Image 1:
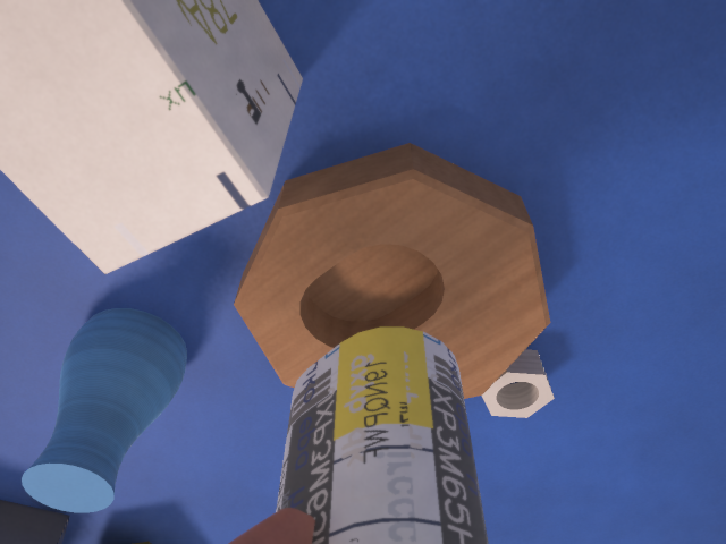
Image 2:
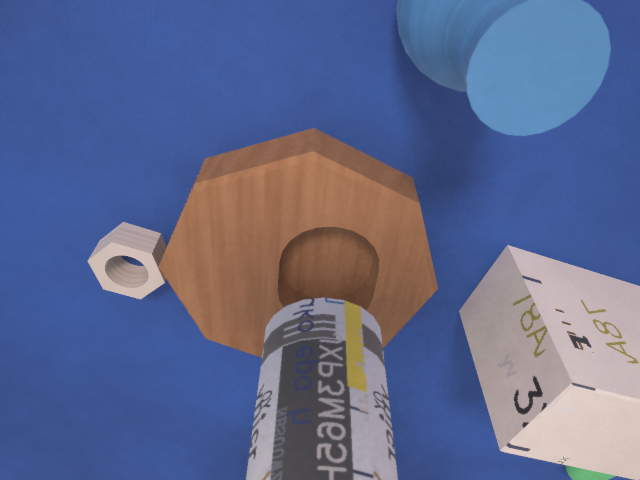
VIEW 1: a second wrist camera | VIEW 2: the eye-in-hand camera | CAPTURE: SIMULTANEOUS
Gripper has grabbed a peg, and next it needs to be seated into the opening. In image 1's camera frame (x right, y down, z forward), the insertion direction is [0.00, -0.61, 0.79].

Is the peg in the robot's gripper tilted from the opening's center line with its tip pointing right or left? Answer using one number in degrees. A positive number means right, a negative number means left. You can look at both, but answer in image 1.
0
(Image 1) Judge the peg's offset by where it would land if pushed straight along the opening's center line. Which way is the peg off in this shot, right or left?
It's off to the right.
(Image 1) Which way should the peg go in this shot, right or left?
It should go left.
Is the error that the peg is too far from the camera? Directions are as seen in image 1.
Yes
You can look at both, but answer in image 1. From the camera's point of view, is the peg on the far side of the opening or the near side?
The far side
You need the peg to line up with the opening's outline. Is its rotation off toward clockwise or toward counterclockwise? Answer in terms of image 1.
It's off toward counterclockwise.
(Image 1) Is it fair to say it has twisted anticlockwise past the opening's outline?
Yes
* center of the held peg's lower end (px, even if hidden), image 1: (374, 383)
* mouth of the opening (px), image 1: (371, 302)
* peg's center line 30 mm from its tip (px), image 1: (375, 518)
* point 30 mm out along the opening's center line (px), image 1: (371, 397)
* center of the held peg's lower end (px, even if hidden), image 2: (323, 350)
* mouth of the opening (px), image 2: (327, 280)
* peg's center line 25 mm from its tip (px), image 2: (322, 445)
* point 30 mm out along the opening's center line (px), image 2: (327, 364)
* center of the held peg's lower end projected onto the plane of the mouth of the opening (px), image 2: (323, 280)
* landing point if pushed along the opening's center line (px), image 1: (373, 304)
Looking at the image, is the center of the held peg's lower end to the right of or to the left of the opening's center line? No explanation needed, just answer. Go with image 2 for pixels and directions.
left
